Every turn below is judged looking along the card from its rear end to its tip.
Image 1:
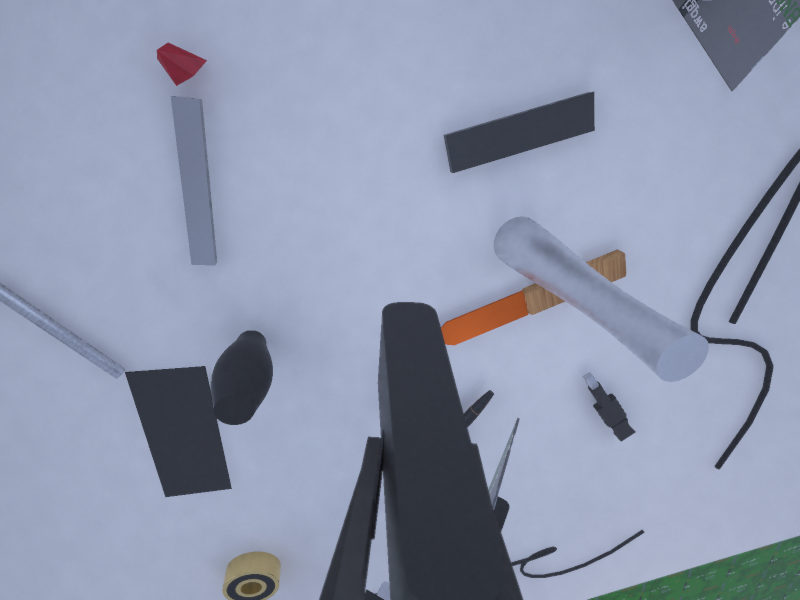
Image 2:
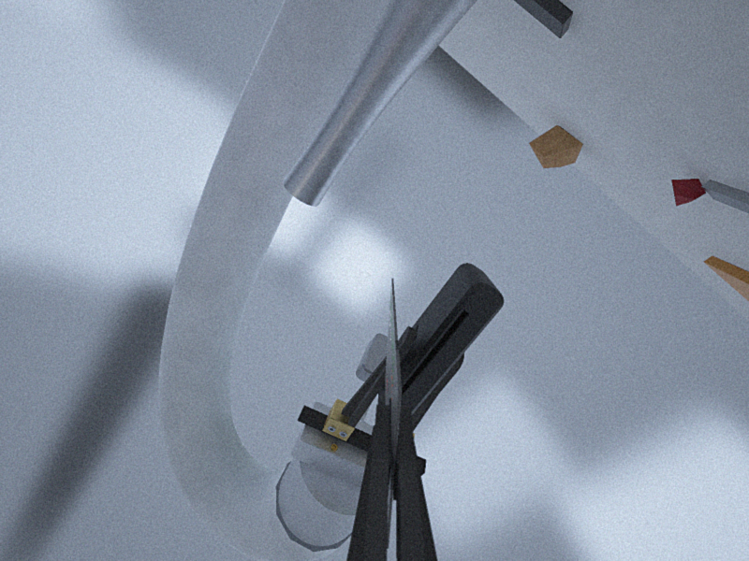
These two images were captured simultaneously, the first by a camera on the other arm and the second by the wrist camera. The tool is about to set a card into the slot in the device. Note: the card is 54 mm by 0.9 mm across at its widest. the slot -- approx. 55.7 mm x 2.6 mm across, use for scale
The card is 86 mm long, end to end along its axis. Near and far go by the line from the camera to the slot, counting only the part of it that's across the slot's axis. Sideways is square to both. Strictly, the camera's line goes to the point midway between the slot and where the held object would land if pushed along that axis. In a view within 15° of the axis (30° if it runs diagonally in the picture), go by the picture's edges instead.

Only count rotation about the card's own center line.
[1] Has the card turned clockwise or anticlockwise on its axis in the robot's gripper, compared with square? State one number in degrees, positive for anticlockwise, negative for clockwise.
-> 0
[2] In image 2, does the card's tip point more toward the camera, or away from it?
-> away
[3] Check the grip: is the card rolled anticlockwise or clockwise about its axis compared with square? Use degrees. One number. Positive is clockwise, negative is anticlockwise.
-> 0
